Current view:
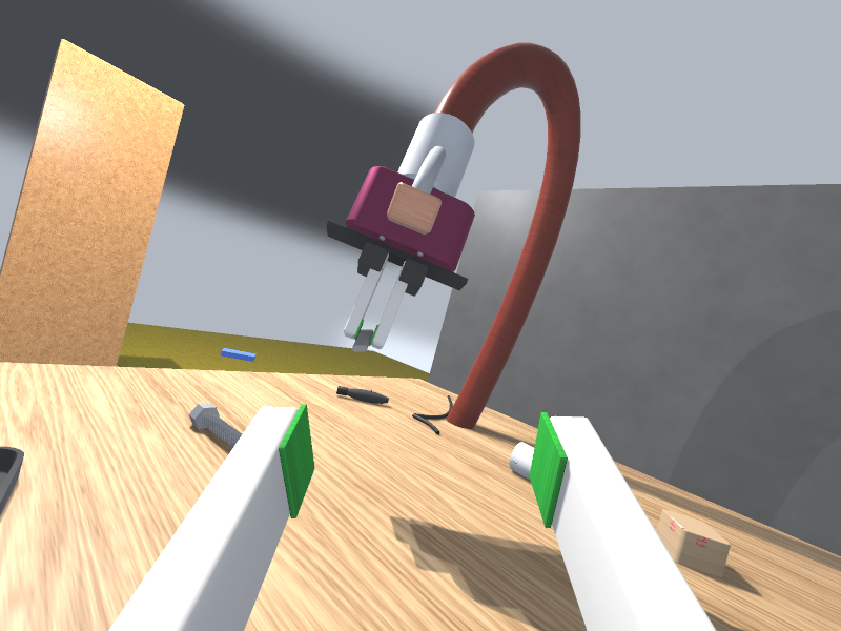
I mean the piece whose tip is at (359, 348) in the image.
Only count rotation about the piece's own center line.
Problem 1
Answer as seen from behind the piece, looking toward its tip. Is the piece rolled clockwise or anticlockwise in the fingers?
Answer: clockwise
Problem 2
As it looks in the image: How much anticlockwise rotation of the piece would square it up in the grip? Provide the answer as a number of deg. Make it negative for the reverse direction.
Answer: -27.5
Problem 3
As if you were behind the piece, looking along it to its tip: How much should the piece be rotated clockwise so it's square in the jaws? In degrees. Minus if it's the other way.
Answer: -27.5
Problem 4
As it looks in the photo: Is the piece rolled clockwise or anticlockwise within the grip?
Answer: anticlockwise
